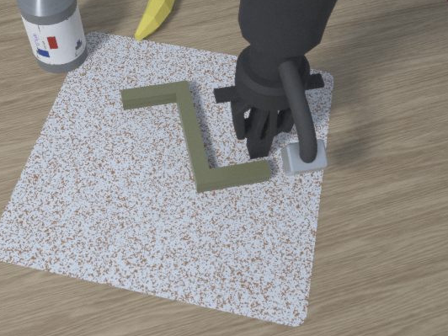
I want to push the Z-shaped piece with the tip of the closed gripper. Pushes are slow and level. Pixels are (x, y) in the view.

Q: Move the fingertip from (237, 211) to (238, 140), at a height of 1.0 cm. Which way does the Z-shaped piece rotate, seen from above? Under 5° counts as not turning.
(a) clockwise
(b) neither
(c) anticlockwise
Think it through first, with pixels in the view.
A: In the view, it goes mostly up.
The center of mass is at (191, 133).
The push's line passes right of the center of mass.
Pushing up, right of the center of mass, turns it counterclockwise.
Answer: c
